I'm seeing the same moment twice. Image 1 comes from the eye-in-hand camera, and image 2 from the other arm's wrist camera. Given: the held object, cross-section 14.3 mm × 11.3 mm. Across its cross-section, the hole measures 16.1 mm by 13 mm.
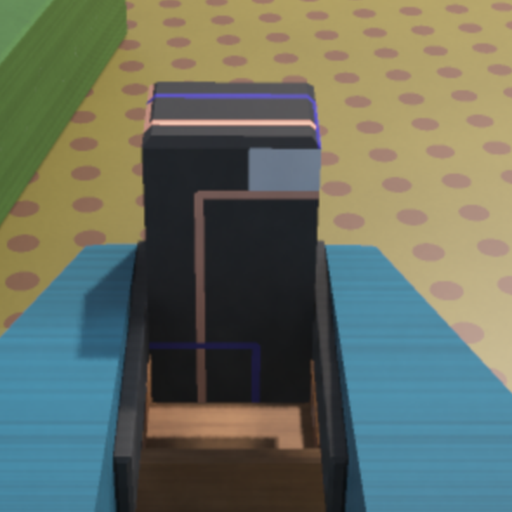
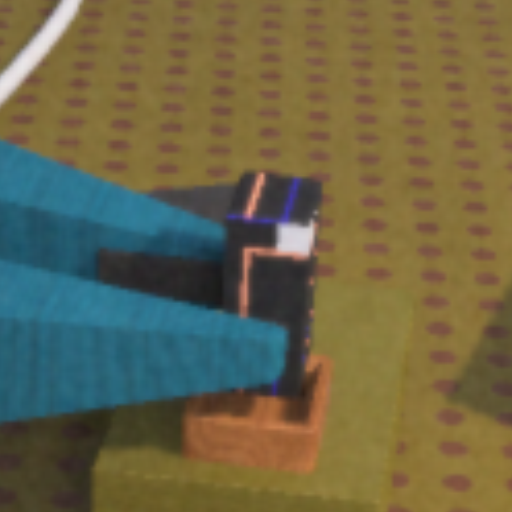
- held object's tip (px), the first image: (230, 369)
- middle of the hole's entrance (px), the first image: (230, 391)
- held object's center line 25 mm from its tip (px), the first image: (231, 136)
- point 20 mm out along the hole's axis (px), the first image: (230, 211)
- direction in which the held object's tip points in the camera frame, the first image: [-0.01, 0.85, 0.53]
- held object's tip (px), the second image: (265, 373)
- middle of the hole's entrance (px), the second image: (259, 384)
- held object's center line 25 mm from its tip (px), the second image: (274, 212)
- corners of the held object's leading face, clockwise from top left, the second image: (237, 347), (304, 355), (293, 399), (224, 391)
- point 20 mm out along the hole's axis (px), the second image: (266, 258)
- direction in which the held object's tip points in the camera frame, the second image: [-0.07, 0.82, 0.56]
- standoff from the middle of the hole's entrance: 0.002 m
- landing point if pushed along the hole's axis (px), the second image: (264, 385)
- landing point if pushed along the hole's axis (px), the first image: (230, 386)
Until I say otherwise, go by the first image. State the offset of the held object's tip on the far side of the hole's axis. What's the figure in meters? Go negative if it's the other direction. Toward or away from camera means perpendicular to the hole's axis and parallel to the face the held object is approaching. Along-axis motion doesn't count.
0.001
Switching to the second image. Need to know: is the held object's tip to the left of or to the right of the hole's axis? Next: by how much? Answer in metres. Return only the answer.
right, 0.001 m
